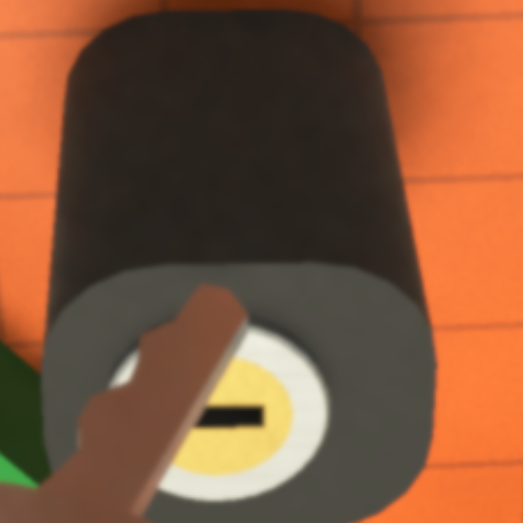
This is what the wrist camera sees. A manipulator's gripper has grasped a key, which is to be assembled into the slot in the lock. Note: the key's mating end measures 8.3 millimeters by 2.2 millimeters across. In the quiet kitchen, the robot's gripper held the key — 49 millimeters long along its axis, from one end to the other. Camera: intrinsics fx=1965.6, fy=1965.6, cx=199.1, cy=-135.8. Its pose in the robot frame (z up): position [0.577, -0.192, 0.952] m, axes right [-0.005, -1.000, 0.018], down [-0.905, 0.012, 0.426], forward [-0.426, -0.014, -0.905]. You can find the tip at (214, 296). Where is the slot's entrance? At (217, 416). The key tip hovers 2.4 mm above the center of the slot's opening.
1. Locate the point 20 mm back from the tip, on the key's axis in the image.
(131, 428)
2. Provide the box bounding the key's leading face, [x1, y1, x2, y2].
[201, 283, 228, 309]
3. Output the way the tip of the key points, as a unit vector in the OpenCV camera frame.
[0.34, -0.34, 0.87]
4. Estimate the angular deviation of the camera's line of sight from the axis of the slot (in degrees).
41
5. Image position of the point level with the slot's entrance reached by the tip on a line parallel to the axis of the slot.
(214, 279)
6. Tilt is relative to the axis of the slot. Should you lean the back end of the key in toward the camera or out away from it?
away
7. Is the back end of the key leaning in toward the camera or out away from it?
toward
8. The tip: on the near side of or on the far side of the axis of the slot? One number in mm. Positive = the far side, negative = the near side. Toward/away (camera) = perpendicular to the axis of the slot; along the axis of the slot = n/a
-15.8
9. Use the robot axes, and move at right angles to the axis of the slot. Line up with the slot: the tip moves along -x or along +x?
-x
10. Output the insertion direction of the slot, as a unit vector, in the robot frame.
[0.00, 0.00, -1.00]
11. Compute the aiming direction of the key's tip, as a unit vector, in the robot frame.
[-0.07, -0.36, -0.93]
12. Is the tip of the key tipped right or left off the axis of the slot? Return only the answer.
Right
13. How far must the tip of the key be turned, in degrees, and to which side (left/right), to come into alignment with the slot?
21 degrees, left
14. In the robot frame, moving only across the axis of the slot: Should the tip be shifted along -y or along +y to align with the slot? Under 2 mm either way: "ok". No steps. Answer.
ok
